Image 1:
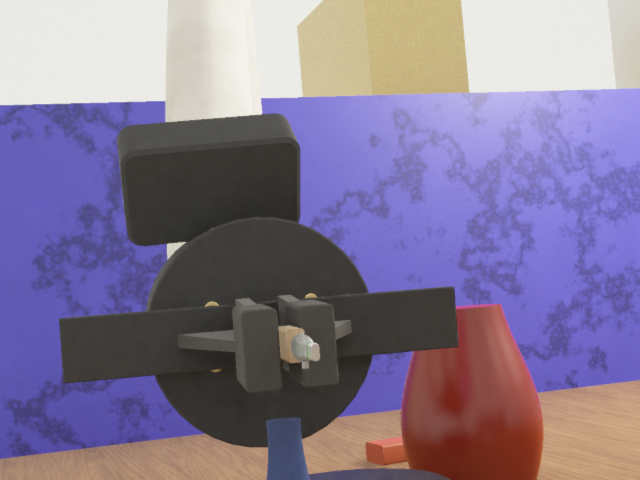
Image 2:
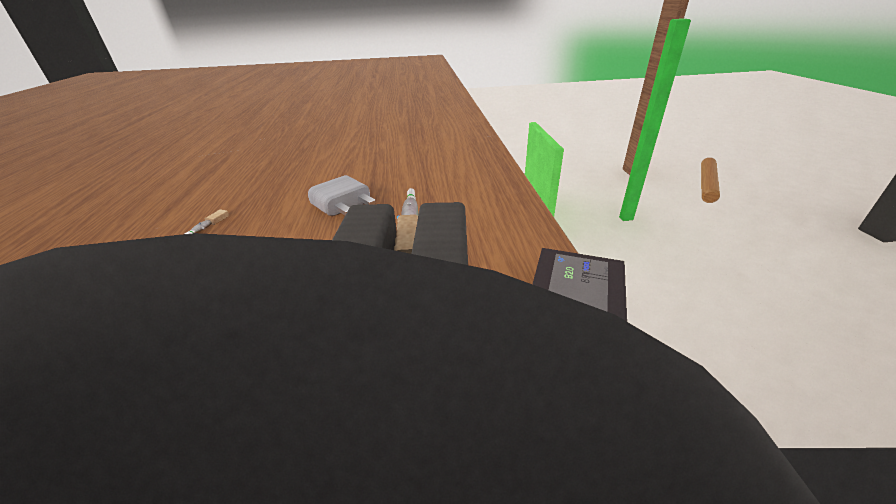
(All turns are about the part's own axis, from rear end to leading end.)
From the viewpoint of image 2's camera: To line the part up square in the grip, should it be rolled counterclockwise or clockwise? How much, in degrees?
0 degrees
